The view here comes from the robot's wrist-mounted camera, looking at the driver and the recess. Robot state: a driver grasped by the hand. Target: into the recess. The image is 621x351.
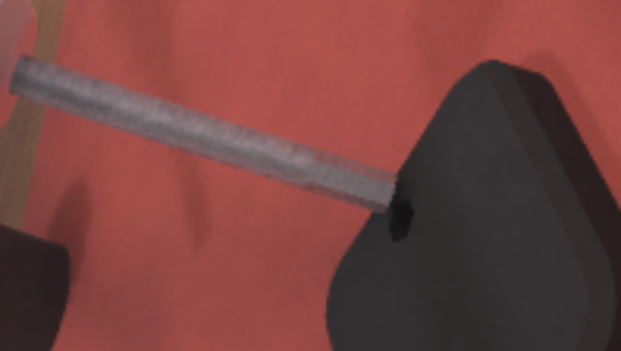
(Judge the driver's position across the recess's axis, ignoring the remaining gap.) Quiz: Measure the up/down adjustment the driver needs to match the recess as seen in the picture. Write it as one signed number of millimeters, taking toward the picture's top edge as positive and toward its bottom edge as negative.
-2.6 mm
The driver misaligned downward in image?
No
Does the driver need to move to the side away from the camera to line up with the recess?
No
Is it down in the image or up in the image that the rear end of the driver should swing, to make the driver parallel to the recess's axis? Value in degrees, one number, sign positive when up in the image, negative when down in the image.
-3
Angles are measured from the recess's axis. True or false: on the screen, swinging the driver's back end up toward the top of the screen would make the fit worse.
True
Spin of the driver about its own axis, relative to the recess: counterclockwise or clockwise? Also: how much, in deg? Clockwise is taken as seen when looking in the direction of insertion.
Hard to tell from this view: probably between 28 degrees clockwise and 7 degrees counterclockwise. I'd look again from closer, or from another side.
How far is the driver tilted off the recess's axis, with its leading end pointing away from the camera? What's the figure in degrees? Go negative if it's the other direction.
-21
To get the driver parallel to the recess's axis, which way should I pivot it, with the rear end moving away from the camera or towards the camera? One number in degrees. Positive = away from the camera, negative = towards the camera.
-21
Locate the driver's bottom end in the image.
[392, 194]
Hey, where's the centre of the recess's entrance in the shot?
[401, 220]
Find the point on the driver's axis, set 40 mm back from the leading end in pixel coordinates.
[60, 88]
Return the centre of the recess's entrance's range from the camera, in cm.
15.2 cm
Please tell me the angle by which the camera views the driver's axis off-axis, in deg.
83 degrees
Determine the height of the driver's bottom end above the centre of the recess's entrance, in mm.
0.8 mm
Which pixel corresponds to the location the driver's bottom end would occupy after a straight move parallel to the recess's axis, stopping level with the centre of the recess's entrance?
[398, 196]
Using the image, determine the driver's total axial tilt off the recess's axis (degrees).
21 degrees
